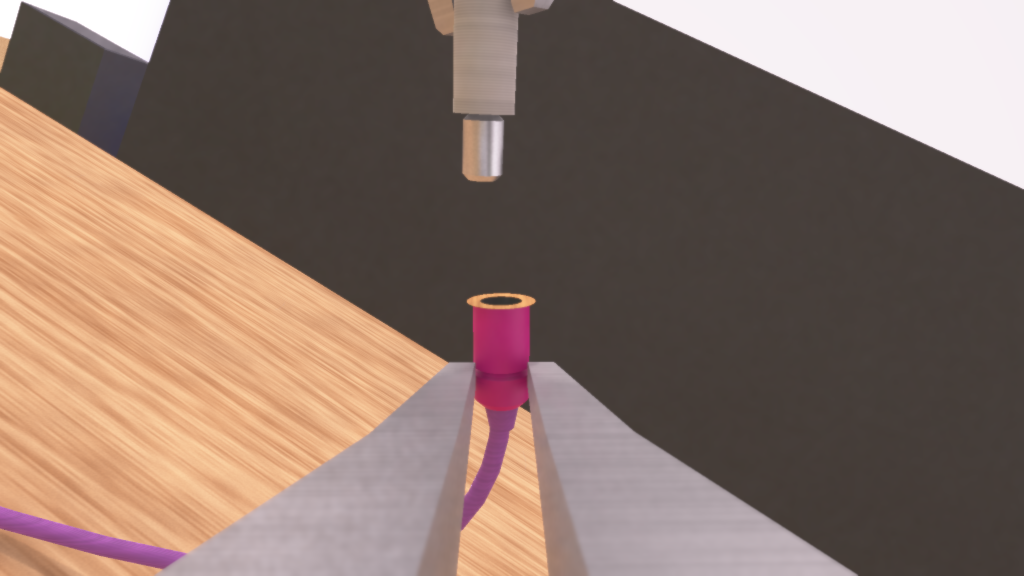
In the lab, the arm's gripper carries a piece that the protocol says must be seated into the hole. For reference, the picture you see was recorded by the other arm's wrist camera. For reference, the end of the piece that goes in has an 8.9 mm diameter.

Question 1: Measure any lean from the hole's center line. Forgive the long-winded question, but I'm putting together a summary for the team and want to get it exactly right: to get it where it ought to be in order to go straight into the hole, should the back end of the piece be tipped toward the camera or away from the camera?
Away
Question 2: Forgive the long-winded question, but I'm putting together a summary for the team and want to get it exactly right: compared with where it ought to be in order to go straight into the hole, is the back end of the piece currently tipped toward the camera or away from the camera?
Toward
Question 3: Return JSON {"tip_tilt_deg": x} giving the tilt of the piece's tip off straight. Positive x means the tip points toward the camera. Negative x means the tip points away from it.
{"tip_tilt_deg": -7}
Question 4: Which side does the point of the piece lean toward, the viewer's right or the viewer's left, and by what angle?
The viewer's left, 2°
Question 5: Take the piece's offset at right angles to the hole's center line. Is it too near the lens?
No
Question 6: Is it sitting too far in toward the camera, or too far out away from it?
Too far out away from it
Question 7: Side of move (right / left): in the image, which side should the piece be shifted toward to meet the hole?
Right
